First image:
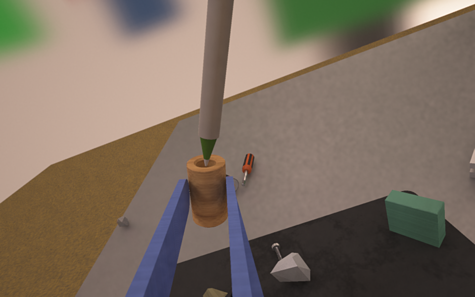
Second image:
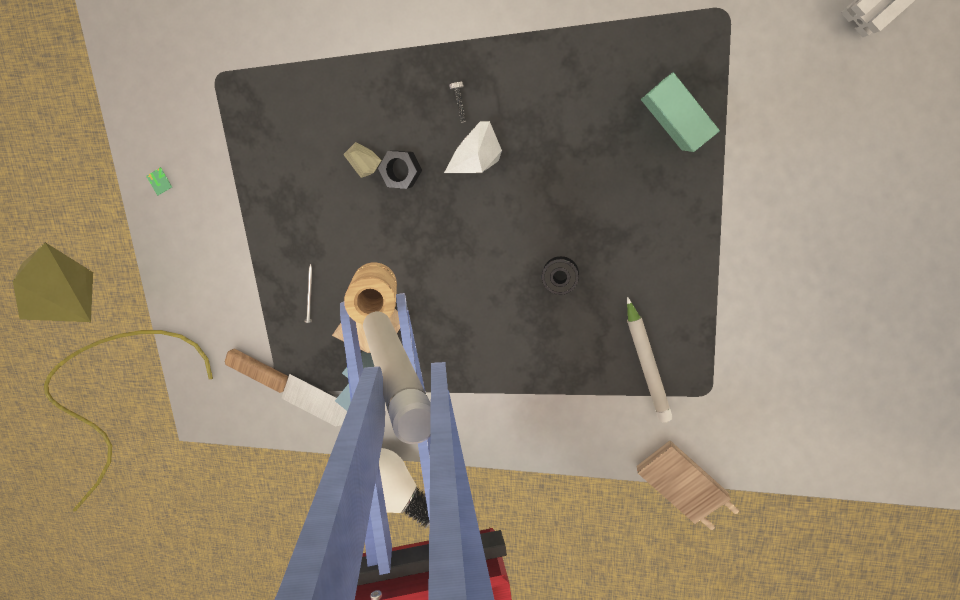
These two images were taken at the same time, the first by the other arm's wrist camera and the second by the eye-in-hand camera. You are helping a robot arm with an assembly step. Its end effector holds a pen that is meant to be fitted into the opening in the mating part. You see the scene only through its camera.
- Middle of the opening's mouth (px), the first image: (205, 162)
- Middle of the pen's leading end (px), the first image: (206, 165)
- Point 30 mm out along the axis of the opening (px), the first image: (201, 108)
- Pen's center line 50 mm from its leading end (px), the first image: (214, 68)
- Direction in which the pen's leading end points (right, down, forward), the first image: [-0.13, 0.91, 0.39]
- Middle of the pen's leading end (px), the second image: (372, 313)
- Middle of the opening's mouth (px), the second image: (370, 302)
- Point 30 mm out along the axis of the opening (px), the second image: (364, 322)
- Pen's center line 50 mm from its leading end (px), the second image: (387, 351)
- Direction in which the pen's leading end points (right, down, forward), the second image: [-0.29, -0.23, 0.93]
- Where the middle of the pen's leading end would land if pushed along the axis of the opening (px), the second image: (372, 313)
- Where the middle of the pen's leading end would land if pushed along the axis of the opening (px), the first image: (206, 166)

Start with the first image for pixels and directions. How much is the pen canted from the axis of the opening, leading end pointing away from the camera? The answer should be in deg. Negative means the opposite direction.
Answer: +1

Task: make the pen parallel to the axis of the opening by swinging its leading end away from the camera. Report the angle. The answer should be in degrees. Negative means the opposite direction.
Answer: -1

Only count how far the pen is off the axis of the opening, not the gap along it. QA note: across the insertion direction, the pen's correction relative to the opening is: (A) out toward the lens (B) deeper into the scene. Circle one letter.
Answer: B

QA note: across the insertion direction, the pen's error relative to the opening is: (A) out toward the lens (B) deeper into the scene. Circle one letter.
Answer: A

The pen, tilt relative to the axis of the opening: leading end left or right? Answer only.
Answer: Left

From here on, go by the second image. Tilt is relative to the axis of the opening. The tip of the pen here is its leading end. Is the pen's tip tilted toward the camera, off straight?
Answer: No.

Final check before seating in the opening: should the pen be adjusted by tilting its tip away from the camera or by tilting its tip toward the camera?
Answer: It should be adjusted by tilting its tip 3° toward the camera.
